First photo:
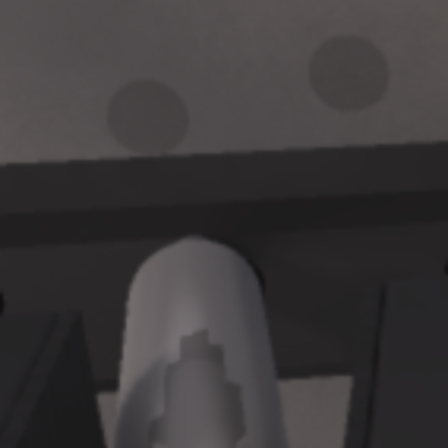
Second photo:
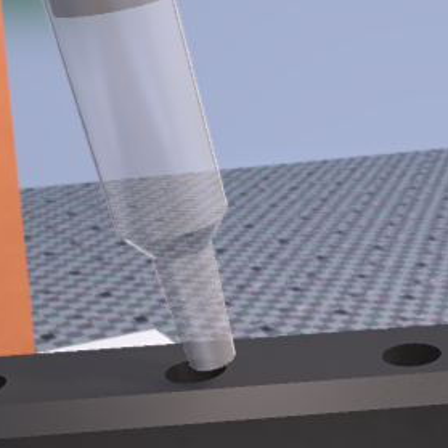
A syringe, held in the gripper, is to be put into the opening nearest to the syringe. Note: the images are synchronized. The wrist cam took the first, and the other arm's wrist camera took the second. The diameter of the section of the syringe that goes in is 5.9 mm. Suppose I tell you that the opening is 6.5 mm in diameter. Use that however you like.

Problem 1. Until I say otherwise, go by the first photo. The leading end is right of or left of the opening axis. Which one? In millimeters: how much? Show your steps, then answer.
Leading end at (194, 261), opening at (229, 287)
Gap along the axis ≈ 2.8 mm
Pushed straight in, it lands at (196, 251)
Its miss has a component of 39.7 px left
Scale that way ≈ 11.22 px/mm
Offset = 39.7 / 11.22 = 3.5 mm
Answer: Left, 3.5 mm

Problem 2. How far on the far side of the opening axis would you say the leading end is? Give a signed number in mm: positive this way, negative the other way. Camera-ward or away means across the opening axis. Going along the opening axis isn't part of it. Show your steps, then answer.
The first photo: leading end at (194, 261), opening at (229, 287)
The second photo: leading end at (212, 358), opening at (195, 370)
Let g be the gap along the axis, d the offset away from the first photo's camera, and s the offset to the right in the first photo
s ≈ -3.5 mm
In the first photo it looks -1.8 mm out along the axis: 0.36 g + 0.93 d + 0.03 s = -1.8
In the second photo it looks 1.0 mm out along the axis: 0.92 g + 0.34 d + 0.18 s = 1.0
Solving: g = 2.9 mm, d = -2.9 mm
Answer: -2.9

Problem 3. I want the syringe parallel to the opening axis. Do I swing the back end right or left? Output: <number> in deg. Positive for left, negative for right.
4

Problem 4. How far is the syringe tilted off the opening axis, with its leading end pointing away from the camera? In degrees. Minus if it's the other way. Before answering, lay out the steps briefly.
If it were straight, the syringe would be seen about 21° from end-on
It's seen about 12° from end-on
Its back end leans 21 - 12 = 9° toward the camera, so its leading end points away from the camera
Answer: 9
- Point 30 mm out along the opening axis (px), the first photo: (202, 424)
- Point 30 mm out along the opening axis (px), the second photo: (155, 84)
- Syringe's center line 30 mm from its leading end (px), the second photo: (128, 66)
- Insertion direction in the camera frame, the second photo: [0.04, 0.94, 0.33]
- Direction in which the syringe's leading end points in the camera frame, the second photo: [0.13, 0.88, 0.45]
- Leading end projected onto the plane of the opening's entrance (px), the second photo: (215, 383)
